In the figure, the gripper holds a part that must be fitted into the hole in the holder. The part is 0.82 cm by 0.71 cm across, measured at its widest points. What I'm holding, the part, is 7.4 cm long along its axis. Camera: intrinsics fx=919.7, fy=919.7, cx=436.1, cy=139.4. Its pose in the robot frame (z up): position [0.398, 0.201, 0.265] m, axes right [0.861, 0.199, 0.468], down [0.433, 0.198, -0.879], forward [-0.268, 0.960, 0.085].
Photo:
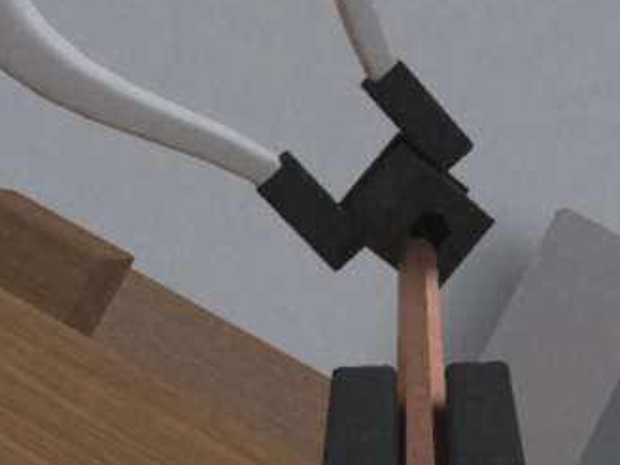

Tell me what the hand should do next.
Swing the part's tail end 10.4° right and 14.2° up in the image, pivoting on its tip. Turn it 20.2° clockwise, as seen from its tail end. Shift the part 3 mm right and 4 mm up in the image. Then push it straight in.
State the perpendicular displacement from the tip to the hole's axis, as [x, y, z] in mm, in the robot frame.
[1.0, -0.1, 4.9]
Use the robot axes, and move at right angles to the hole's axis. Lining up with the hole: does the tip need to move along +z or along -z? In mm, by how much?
+z, 5 mm
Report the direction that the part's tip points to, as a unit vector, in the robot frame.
[-0.45, 0.79, 0.42]
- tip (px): (416, 252)
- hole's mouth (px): (429, 232)
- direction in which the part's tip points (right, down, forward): [-0.04, -0.41, 0.91]
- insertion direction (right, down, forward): [-0.22, -0.17, 0.96]
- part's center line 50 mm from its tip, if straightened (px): (478, 340)
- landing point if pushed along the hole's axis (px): (415, 250)
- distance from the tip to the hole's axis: 5 mm
